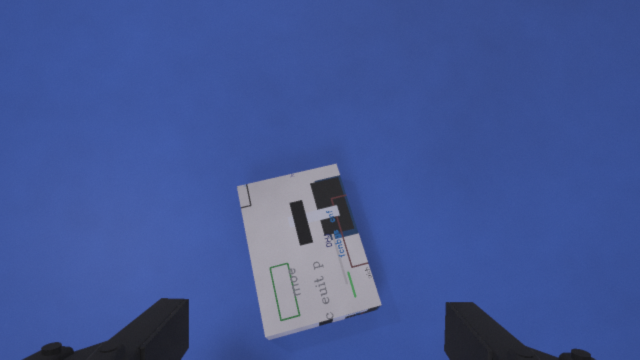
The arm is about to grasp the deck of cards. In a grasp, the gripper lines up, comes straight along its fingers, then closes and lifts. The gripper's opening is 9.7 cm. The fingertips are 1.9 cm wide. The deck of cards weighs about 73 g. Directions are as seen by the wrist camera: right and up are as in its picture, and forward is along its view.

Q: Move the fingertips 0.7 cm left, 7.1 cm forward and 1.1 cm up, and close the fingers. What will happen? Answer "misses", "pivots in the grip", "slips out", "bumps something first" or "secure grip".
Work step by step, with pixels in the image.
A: Open fingertips: (219, 257) and (393, 260)
Their height above the table: 1.2 cm
Way in: clear.
The fingers overlap it by 1.2 cm from their tips.
Width at the pads: 6.8 cm
Once gripped, the pads press on it about 15° from head-on.
Weight: about 73 g
Center of mass: (304, 246)
The pads can hold that.
Answer: secure grip
